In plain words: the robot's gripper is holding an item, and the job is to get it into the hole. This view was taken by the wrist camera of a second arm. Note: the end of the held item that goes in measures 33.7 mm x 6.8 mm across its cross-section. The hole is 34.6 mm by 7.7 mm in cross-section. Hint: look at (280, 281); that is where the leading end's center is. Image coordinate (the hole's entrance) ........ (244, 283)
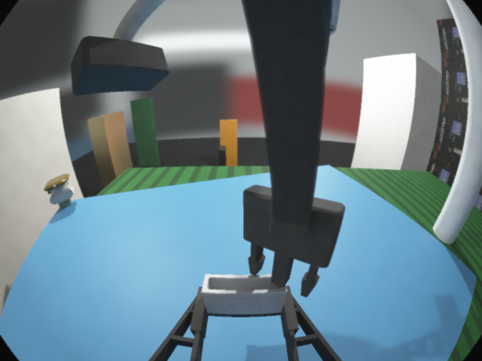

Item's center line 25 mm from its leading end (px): (287, 240)
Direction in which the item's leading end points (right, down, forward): [0.01, 0.95, 0.30]
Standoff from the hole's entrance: 1 mm
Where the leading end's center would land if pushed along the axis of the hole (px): (279, 282)
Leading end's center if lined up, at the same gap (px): (244, 282)
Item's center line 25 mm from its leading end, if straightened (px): (287, 241)
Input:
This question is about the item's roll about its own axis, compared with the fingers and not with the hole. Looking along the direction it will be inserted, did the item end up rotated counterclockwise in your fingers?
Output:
No
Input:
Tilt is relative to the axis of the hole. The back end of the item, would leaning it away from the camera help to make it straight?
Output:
No
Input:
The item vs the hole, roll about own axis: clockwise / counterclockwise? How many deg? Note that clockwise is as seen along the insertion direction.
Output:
Clockwise, 37°
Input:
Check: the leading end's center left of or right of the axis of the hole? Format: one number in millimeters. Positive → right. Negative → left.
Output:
17
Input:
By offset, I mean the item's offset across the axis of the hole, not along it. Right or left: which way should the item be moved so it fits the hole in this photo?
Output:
left
